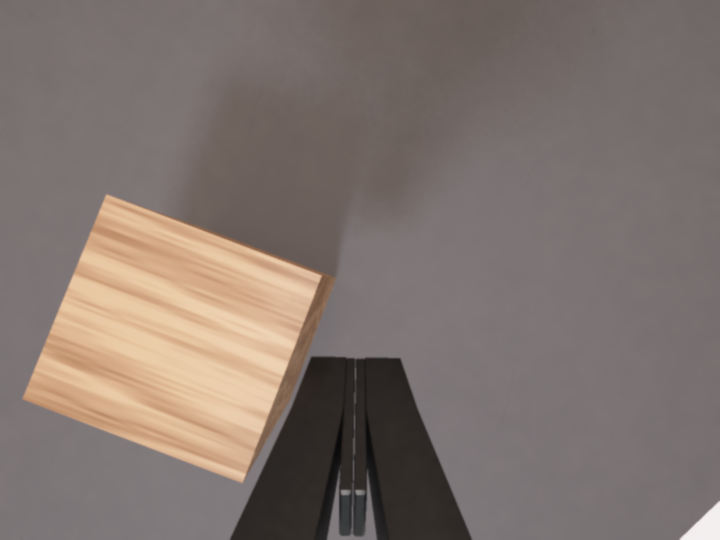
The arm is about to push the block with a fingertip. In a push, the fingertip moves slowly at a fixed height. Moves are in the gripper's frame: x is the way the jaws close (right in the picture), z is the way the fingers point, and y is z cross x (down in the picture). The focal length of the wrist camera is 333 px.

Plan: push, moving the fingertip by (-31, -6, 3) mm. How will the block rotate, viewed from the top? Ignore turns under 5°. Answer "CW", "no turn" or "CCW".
no turn
